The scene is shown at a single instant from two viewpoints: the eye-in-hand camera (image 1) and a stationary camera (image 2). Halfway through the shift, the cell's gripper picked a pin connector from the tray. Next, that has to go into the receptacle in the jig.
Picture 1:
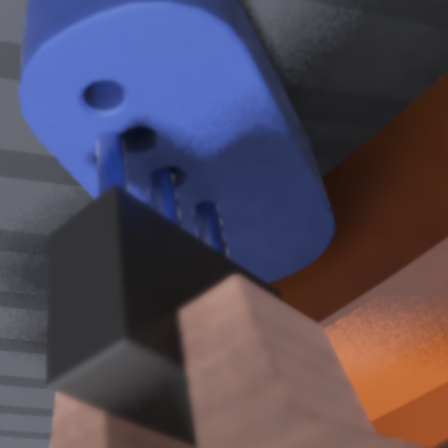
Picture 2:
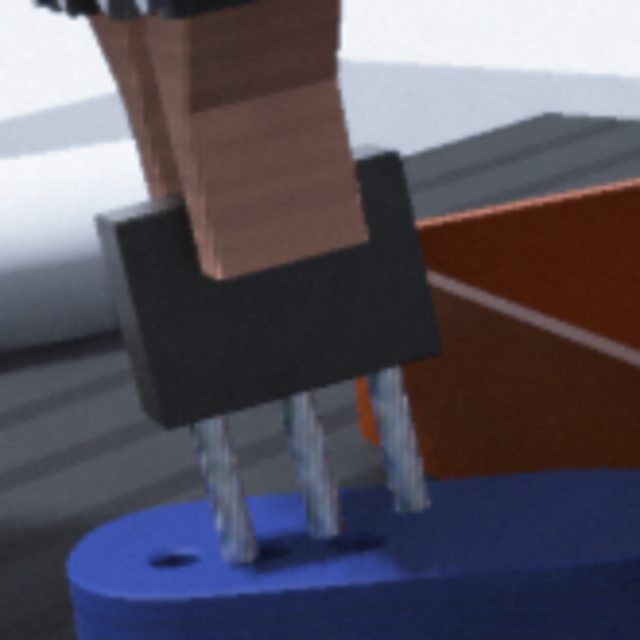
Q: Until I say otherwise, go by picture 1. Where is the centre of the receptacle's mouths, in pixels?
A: (138, 142)
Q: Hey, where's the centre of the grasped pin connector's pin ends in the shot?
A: (160, 178)
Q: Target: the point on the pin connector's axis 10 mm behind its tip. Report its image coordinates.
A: (169, 240)
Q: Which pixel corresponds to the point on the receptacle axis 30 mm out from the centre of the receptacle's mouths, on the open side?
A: (163, 393)
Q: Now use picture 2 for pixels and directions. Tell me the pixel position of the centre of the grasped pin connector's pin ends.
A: (328, 532)
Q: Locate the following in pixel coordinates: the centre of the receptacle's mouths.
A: (266, 549)
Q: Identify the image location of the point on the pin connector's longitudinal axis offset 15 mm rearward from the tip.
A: (289, 367)
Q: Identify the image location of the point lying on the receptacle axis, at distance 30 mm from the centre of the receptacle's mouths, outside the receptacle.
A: (227, 212)
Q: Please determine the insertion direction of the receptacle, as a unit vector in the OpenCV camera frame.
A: [0.08, 0.92, 0.38]
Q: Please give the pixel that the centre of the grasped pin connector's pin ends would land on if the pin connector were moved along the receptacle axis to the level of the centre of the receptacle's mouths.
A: (329, 545)
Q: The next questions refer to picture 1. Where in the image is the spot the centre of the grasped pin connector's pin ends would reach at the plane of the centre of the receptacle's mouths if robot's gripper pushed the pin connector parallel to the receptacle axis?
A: (159, 170)
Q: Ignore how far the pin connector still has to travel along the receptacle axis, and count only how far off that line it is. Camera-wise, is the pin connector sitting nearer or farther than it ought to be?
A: farther
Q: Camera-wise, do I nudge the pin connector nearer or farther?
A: nearer
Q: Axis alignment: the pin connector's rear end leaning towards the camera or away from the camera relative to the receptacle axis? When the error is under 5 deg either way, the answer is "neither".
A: towards
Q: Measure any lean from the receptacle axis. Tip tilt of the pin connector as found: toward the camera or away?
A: As found, the tip is tilted 8° away from the camera.
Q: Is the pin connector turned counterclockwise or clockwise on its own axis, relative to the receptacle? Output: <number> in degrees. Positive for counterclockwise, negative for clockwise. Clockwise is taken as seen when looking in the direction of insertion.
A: 17
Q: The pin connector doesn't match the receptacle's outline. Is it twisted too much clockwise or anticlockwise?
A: anticlockwise
